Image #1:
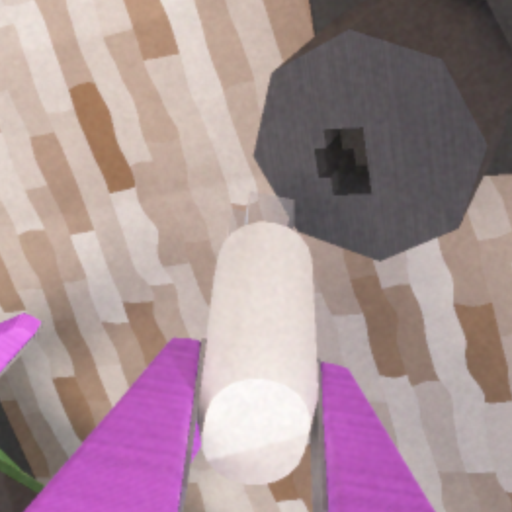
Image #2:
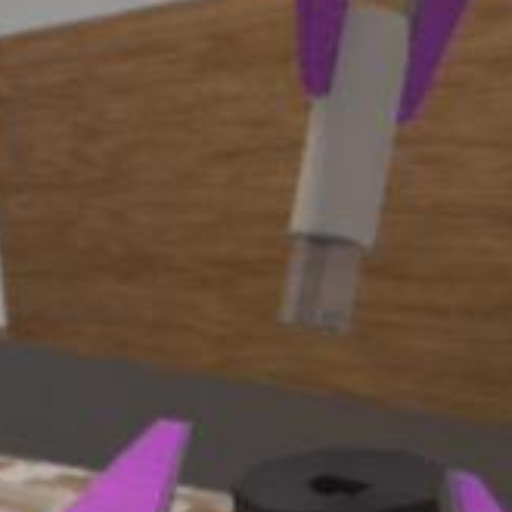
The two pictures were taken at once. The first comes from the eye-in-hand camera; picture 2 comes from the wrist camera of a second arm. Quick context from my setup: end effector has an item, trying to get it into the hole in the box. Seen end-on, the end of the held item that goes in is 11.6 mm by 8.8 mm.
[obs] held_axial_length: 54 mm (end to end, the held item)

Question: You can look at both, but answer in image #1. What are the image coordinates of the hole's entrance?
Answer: (347, 162)
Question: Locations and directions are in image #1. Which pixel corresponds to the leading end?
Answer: (264, 229)
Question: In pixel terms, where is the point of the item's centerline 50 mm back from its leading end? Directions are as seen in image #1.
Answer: (256, 411)
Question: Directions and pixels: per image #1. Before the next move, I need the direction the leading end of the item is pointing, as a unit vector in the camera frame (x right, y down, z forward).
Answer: [0.02, -0.47, 0.88]
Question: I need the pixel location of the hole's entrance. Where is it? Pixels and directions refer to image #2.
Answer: (338, 484)
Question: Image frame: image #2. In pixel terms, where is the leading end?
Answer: (313, 328)
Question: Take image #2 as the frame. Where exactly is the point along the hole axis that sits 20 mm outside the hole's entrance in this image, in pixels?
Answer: (333, 378)
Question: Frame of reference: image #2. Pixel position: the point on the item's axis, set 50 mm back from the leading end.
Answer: (367, 43)
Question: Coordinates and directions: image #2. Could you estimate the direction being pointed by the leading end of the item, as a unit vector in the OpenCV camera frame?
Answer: [-0.19, 0.98, 0.02]
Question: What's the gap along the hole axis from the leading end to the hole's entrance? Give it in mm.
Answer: 29.8 mm
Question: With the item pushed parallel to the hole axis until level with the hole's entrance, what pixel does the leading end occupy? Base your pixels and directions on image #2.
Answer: (321, 491)
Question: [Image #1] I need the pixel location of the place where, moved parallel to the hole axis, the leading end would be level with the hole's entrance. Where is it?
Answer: (322, 161)
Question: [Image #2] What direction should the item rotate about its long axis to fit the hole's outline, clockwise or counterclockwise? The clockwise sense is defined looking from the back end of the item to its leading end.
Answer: Counterclockwise
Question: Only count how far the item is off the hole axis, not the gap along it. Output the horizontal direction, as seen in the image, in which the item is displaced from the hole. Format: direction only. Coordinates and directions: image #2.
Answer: left
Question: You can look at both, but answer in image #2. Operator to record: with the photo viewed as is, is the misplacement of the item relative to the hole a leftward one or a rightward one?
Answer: Leftward
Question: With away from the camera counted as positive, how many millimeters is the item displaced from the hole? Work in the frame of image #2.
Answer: -3.2 mm
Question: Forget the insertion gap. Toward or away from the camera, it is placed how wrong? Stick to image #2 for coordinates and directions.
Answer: Too much toward the camera
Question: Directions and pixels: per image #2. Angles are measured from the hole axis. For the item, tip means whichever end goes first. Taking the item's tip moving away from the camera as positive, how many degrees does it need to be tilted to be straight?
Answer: 13.5°
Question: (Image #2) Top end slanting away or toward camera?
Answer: away
